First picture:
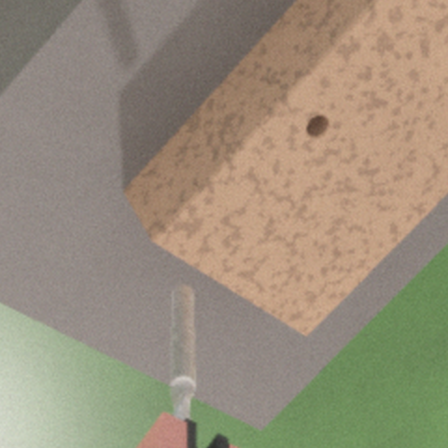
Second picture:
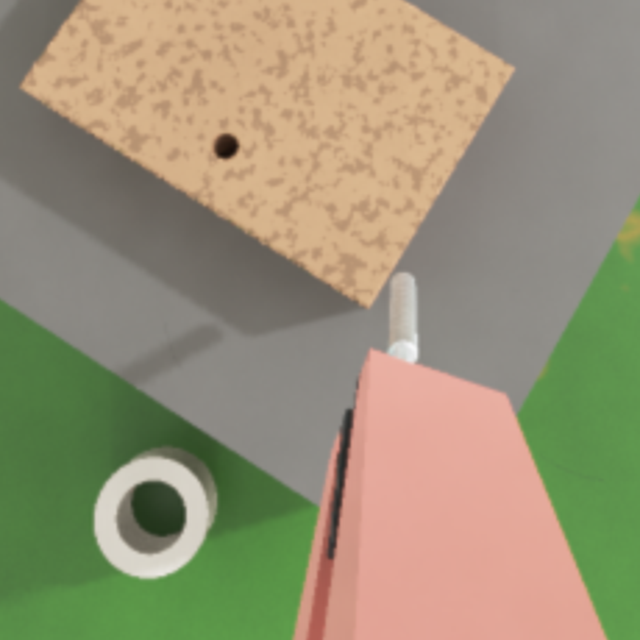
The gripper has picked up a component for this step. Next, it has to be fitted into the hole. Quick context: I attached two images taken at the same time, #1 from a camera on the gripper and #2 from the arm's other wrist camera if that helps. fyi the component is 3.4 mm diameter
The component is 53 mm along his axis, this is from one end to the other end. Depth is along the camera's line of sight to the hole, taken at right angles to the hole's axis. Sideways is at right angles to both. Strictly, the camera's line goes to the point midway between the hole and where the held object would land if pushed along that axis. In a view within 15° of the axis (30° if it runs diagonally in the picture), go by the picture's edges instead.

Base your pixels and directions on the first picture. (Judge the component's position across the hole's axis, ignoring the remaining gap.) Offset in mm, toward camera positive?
-3.9 mm
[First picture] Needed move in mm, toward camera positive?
3.9 mm
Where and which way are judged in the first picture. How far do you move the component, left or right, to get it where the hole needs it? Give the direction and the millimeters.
33.0 mm right
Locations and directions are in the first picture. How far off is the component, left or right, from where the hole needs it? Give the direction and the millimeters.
33.0 mm left
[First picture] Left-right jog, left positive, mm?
-33.0 mm
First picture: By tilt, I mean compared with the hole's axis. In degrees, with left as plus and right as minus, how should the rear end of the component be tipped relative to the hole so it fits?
-13°
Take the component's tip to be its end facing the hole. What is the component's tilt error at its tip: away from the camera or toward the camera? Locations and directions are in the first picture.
The tip is off by 19° away from the camera.
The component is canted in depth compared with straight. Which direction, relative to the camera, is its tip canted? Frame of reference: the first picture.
Away from the camera
